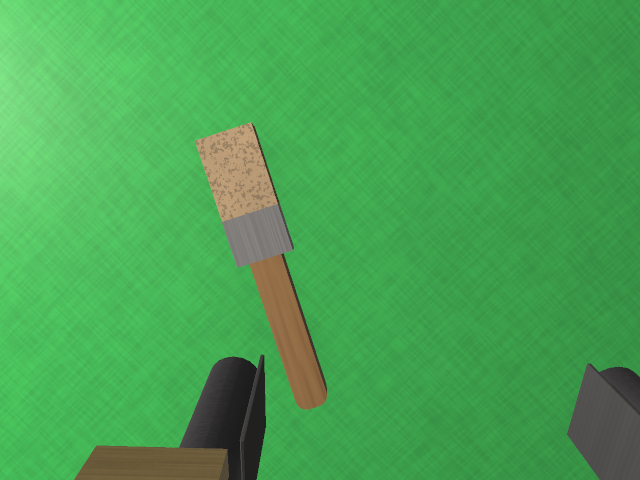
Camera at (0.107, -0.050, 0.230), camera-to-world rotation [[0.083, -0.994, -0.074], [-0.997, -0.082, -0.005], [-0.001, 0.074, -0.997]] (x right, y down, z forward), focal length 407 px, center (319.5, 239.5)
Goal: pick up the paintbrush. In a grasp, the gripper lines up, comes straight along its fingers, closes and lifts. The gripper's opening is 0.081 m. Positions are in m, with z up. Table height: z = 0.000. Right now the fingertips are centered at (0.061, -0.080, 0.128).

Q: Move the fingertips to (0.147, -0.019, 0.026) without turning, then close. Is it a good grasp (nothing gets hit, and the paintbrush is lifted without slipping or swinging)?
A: No.

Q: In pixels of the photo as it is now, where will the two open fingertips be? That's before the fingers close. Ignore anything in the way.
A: (182, 121) and (346, 125)

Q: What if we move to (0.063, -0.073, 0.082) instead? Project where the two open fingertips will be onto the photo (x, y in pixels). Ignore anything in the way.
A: (264, 329) and (482, 335)

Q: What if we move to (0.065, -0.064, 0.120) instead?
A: (213, 361) and (504, 369)

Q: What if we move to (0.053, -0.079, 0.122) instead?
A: (261, 413) and (556, 420)

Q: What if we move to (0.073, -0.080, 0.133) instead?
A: (266, 354) and (595, 362)

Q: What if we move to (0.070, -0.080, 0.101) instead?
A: (278, 330) and (528, 336)

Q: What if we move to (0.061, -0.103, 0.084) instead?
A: (345, 343) and (565, 349)

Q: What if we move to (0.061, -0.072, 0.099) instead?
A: (252, 351) and (498, 358)
